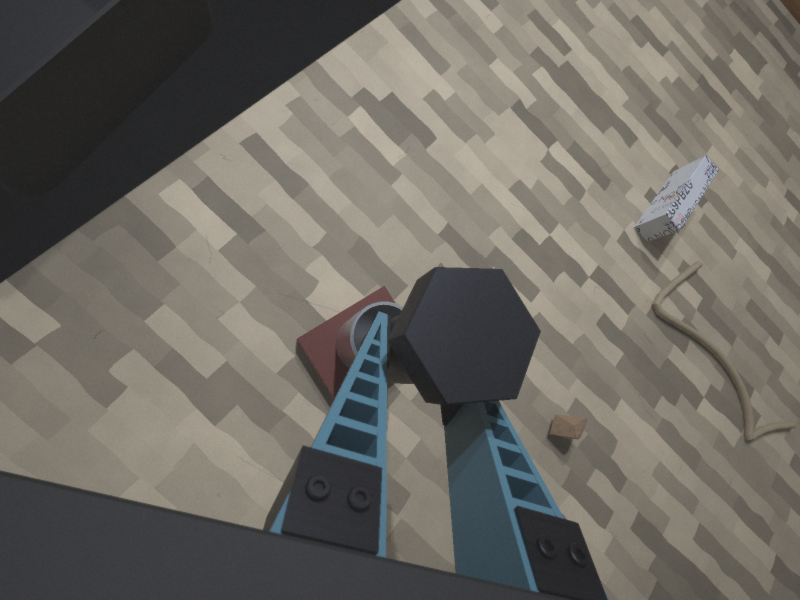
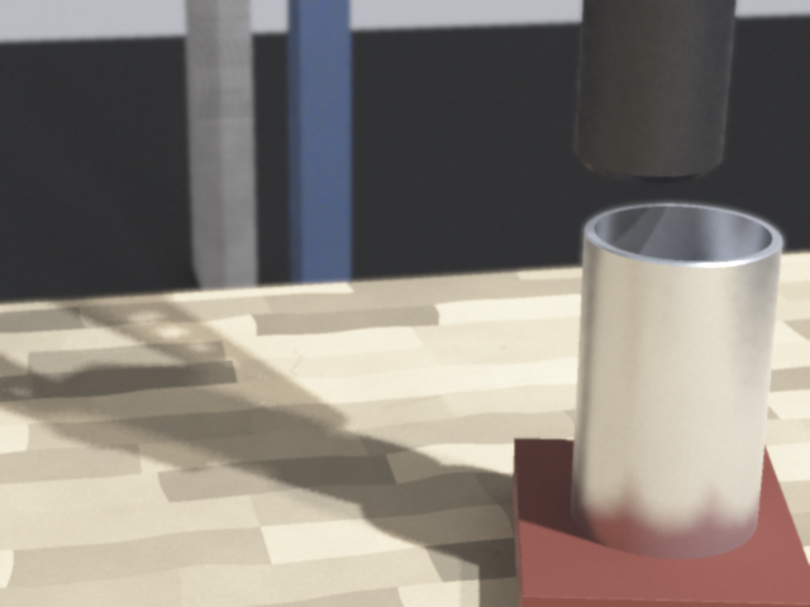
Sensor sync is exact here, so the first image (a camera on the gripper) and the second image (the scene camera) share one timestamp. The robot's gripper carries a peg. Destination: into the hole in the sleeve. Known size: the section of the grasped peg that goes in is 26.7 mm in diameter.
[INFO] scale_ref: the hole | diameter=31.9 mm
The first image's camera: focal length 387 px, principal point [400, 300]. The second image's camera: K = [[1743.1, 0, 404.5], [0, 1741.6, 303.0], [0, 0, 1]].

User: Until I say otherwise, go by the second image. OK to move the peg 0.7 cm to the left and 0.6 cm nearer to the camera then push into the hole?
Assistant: Not yet. That move goes the wrong way. Swing the peg's rear end 2° further from the camera, pivoting on its leading end. Move the peg 0.7 cm to the right and 0.6 cm nearer to the camera. Then slide it straight in.
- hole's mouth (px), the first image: [385, 336]
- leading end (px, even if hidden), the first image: [385, 354]
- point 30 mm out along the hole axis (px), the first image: [402, 330]
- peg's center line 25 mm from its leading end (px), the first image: [402, 350]
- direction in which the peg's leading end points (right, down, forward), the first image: [-0.30, 0.19, 0.93]
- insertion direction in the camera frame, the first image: [-0.28, 0.17, 0.95]
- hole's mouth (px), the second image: [682, 232]
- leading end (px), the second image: [646, 163]
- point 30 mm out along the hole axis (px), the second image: [694, 68]
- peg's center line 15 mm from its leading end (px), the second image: [652, 83]
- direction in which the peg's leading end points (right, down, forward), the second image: [-0.02, 0.92, 0.39]
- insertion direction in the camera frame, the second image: [-0.01, 0.94, 0.35]
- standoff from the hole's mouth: 1.1 cm
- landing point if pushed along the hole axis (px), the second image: [643, 219]
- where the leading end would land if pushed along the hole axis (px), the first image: [380, 354]
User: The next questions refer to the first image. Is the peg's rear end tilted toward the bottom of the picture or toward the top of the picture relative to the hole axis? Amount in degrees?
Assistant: 2° up
